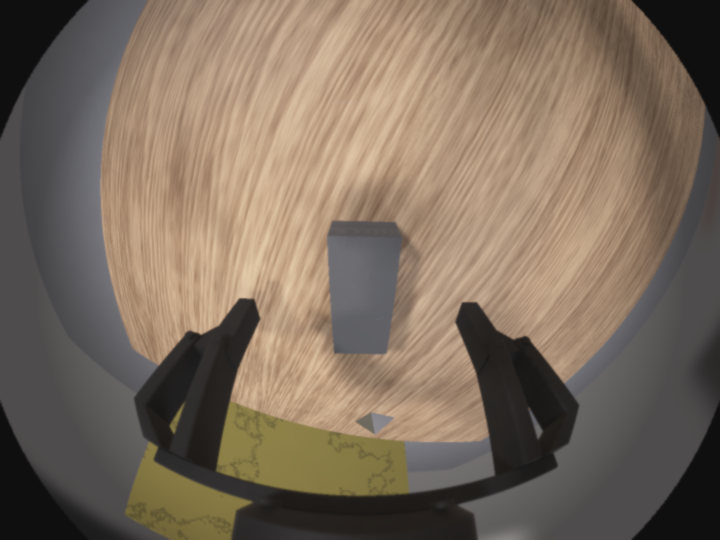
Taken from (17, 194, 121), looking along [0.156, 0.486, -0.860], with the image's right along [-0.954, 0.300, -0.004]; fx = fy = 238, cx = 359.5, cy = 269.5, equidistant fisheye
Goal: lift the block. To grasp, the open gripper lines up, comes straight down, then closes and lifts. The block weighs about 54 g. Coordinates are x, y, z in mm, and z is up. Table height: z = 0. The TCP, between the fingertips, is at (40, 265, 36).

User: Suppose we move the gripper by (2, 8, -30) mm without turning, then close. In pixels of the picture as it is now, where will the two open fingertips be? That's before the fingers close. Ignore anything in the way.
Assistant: (278, 288) and (441, 291)

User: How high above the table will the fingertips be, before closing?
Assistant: 6 mm

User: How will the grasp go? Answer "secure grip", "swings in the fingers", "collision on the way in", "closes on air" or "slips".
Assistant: secure grip

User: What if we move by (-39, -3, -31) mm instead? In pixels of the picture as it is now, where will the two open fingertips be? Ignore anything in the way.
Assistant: (331, 254) and (497, 259)
